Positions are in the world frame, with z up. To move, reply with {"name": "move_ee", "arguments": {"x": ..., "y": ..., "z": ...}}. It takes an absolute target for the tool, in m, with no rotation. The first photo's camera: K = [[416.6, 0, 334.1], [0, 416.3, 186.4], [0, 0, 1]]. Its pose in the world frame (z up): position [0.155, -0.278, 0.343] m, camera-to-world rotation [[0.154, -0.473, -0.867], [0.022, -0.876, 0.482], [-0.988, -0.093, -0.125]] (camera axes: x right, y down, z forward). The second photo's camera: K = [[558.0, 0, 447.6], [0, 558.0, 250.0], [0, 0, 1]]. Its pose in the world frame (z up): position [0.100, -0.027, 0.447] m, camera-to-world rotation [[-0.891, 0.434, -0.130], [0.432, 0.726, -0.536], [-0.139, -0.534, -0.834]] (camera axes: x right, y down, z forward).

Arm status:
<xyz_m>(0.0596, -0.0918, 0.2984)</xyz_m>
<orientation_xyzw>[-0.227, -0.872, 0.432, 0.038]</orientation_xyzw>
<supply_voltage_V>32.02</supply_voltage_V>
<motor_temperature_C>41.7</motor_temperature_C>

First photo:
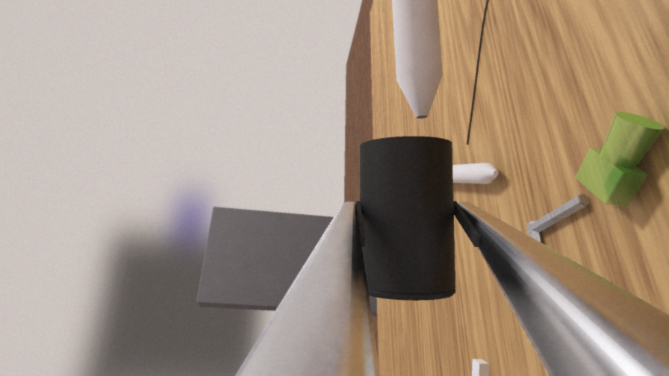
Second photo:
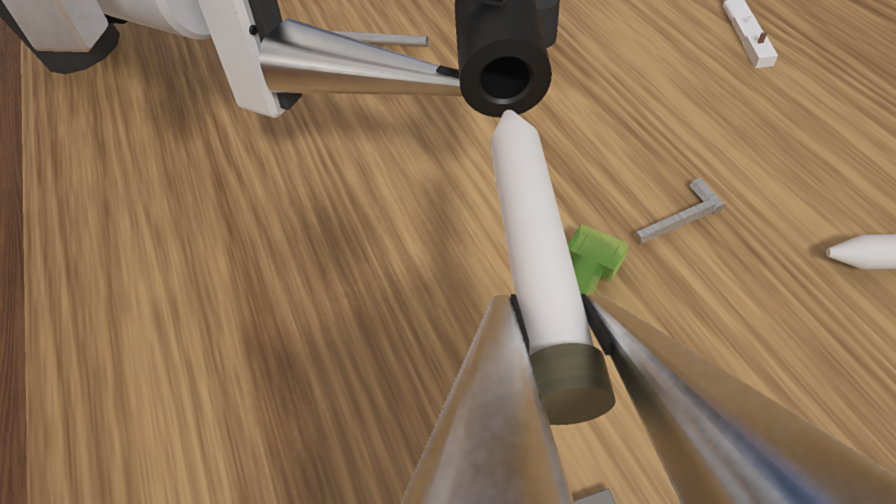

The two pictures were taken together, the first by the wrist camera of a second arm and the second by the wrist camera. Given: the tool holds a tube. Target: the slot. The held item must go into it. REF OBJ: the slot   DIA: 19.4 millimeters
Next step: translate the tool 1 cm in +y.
{"name": "move_ee", "arguments": {"x": 0.0596, "y": -0.0818, "z": 0.2984}}
